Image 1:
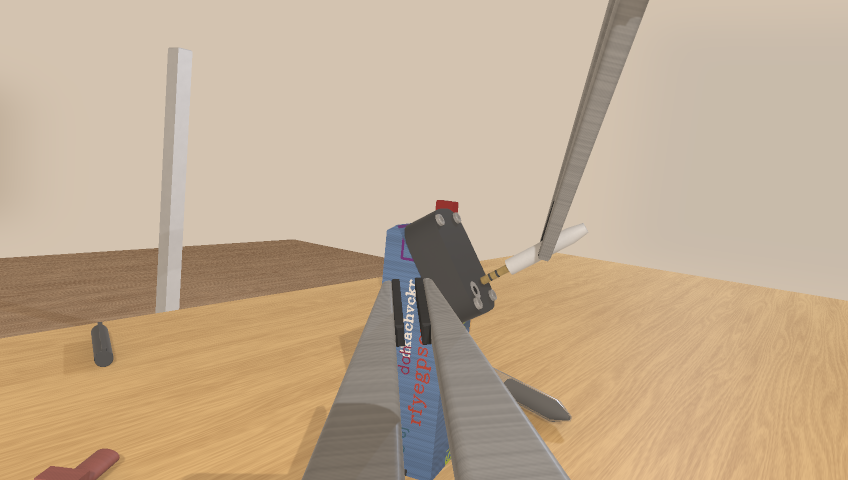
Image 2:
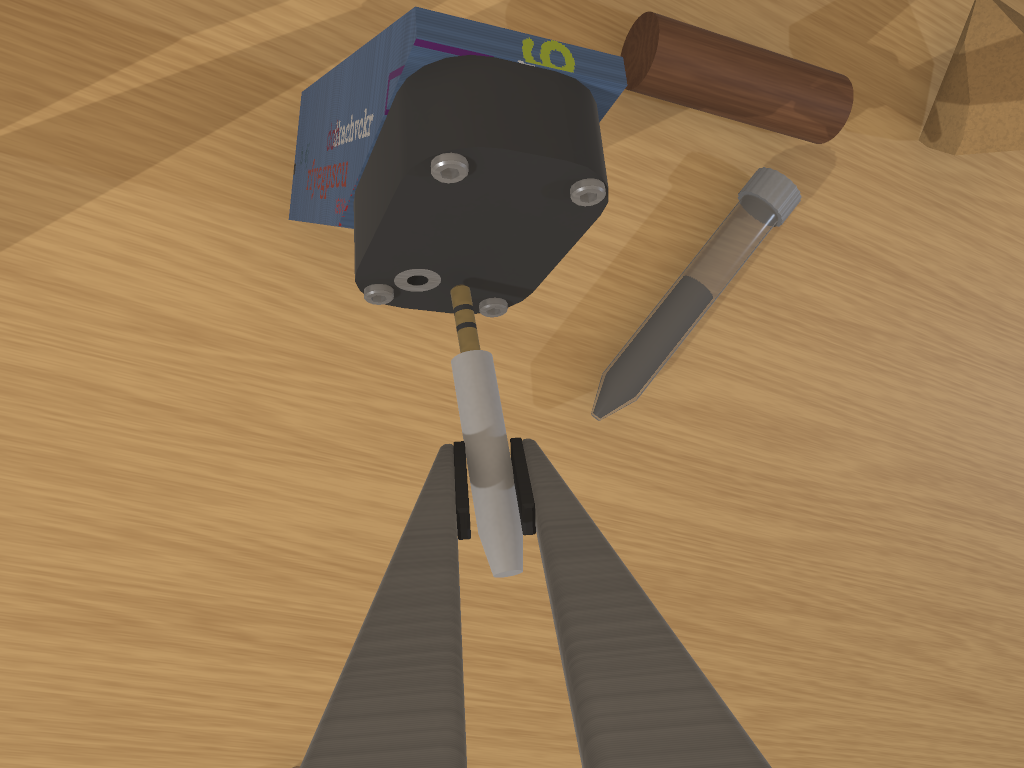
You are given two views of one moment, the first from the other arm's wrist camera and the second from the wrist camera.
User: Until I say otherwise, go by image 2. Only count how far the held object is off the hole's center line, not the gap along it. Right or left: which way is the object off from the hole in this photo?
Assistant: It's off to the right.
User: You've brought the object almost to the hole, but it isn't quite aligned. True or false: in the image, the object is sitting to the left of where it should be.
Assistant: False
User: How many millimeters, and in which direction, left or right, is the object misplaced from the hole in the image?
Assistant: 7 mm, right
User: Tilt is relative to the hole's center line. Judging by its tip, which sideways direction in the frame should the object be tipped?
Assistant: Right
